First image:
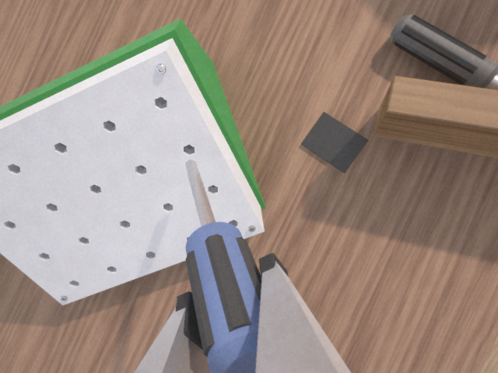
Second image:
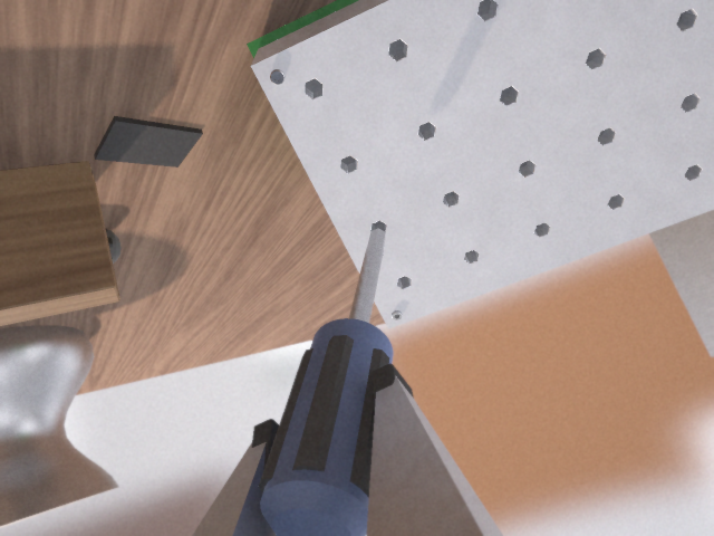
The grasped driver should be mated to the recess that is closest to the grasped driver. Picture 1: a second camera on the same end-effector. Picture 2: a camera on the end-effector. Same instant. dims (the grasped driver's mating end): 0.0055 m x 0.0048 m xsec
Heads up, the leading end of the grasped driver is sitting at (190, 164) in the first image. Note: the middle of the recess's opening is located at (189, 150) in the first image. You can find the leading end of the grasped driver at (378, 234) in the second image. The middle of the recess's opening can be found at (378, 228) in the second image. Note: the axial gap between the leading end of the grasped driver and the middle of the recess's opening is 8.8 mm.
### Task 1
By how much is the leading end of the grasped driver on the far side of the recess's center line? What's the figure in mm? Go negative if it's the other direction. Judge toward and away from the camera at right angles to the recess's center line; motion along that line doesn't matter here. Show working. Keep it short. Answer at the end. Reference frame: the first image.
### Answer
The first image: tip at (190, 164), recess at (189, 150)
The second image: tip at (378, 234), recess at (378, 228)
Let g be the gap along the axis, d the offset away from the first image's camera, and s the offset to the right in the first image
s ≈ 1.6 mm
In the first image it looks 6.2 mm out along the axis: 0.48 g + 0.88 d - 0.01 s = 6.2
In the second image it looks 2.1 mm out along the axis: 0.5 g - 0.79 d - 0.35 s = 2.1
Solving: g = 8.9 mm, d = 2.2 mm
Answer: 2.2
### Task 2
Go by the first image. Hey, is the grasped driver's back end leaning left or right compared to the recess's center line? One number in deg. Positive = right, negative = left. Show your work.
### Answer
Tip at (190, 164)
50 mm back along its center line: (211, 234)
If it were straight, that would be at (180, 237)
The difference has a component of 30.0 px right
At about 2.9 px/mm, that's 30.0 / 2.9 = 10.3 mm
Its back end leans asin(10.3 / 50) = 12° that way, so its tip points left
Answer: 12
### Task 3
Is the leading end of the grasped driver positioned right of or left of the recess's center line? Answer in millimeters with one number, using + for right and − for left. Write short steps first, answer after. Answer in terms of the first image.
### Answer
Tip at (190, 164), recess at (189, 150)
Gap along the axis ≈ 8.8 mm
Pushed straight in, it lands at (191, 154)
Its miss has a component of 3.5 px right
Scale that way ≈ 2.13 px/mm
Offset = 3.5 / 2.13 = 1.6 mm
Answer: 1.6
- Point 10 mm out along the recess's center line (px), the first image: (187, 160)
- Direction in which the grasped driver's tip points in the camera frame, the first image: [-0.29, -0.55, 0.79]
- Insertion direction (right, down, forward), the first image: [-0.08, -0.56, 0.82]
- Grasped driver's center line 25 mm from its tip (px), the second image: (368, 278)
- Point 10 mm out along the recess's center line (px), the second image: (381, 243)
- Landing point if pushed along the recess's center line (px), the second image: (375, 221)
